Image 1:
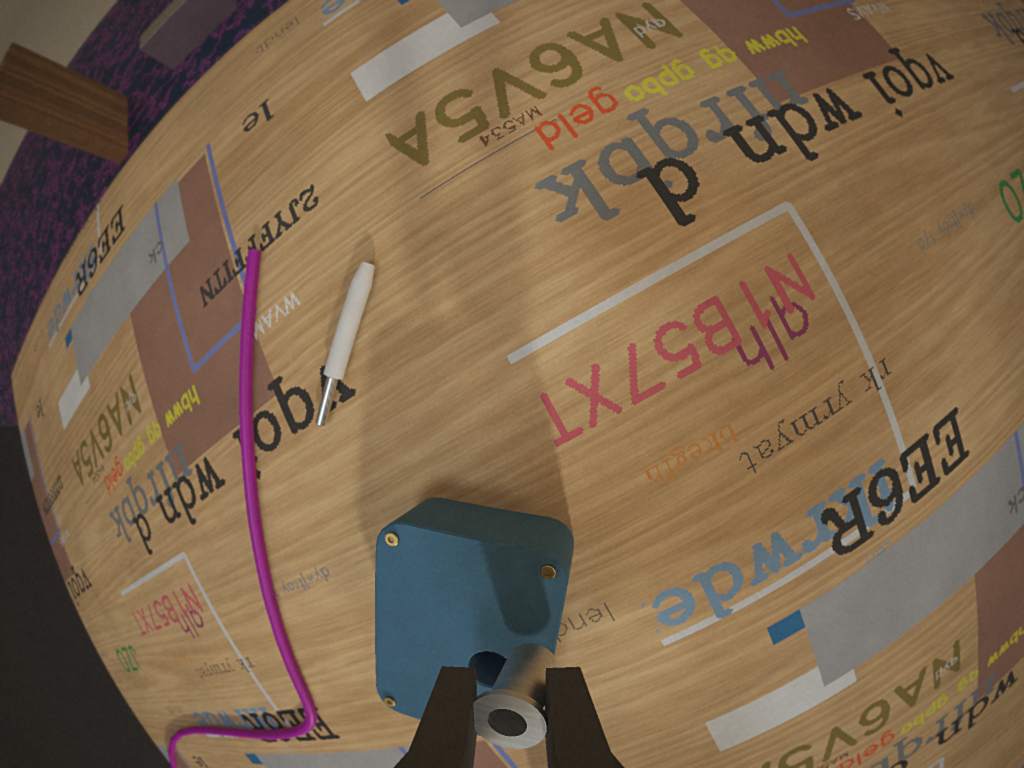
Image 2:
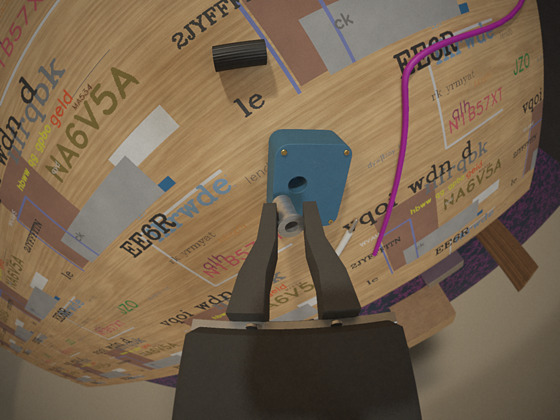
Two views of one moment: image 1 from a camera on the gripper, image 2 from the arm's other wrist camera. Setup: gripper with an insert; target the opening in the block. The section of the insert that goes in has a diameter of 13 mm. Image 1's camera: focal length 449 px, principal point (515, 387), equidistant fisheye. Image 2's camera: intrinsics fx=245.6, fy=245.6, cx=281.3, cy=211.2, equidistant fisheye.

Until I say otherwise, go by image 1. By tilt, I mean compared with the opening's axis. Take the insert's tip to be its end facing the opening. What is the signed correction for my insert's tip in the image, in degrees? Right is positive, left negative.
-4°
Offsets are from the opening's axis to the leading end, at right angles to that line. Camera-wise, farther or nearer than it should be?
Nearer
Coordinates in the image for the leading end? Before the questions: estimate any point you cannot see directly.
(532, 662)
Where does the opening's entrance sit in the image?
(490, 670)
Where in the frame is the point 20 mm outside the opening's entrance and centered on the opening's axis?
(471, 713)
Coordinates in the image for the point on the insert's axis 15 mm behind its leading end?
(518, 696)
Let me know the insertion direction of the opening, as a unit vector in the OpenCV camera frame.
[0.19, -0.02, 0.98]
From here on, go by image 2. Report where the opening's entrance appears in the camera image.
(297, 185)
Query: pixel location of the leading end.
(281, 202)
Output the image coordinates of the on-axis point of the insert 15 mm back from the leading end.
(287, 216)
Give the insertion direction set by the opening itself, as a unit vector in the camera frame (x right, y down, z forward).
[-0.19, -0.62, 0.76]
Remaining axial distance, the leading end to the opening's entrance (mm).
5.6 mm
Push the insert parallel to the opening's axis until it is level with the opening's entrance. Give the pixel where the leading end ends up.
(280, 198)
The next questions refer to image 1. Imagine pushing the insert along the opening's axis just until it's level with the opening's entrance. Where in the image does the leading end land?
(535, 651)
